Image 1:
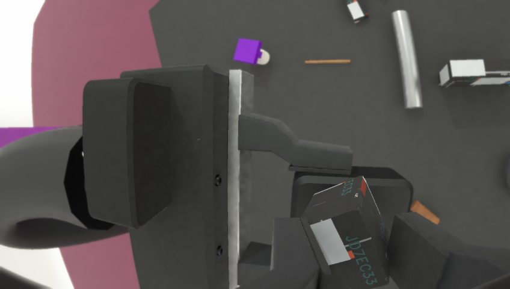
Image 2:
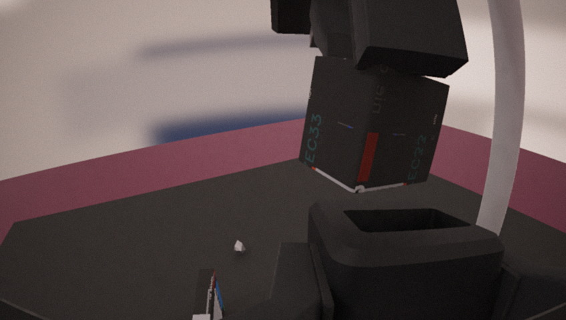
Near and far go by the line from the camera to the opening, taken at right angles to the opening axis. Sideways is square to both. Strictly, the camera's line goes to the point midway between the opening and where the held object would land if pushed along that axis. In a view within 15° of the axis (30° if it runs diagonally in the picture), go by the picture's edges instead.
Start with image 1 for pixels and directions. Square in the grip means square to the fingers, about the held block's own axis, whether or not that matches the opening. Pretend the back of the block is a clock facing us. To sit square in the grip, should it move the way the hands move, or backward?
It should move the way the hands move, 34°.

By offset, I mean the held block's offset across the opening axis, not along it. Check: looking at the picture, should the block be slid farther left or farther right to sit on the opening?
Farther left

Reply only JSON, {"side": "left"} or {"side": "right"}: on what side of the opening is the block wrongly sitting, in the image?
{"side": "right"}

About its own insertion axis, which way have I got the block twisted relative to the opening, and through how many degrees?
Counterclockwise, through 31 degrees.

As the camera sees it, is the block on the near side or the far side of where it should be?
the near side

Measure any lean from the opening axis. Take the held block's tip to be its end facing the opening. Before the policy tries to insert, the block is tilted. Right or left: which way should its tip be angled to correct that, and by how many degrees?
Left, 16 degrees

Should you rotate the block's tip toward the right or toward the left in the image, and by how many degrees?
Toward the left, 16°
